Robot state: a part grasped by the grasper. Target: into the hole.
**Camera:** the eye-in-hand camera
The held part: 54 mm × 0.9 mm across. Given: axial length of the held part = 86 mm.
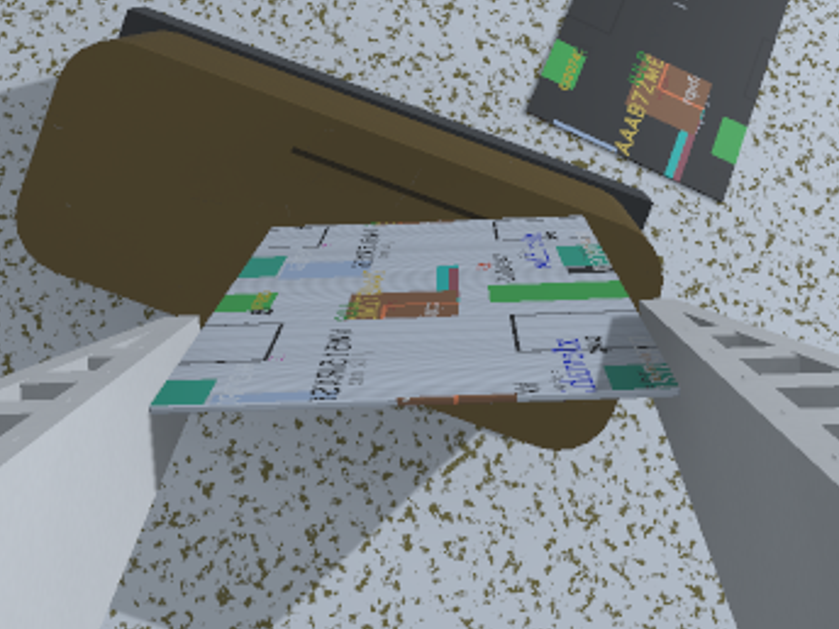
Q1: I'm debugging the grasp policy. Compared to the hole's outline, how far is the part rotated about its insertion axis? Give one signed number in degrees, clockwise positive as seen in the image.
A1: -23°
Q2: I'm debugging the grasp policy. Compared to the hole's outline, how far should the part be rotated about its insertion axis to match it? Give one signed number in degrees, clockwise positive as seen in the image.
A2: 23°
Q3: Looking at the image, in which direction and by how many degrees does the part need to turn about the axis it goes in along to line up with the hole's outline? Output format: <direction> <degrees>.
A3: clockwise 23
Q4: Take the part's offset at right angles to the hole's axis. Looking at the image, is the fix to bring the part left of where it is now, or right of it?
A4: The fix is to bring it right.
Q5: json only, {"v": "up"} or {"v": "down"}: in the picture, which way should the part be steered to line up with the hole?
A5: {"v": "up"}
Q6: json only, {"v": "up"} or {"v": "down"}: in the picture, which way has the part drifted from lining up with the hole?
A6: {"v": "down"}
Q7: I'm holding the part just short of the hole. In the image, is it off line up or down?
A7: down
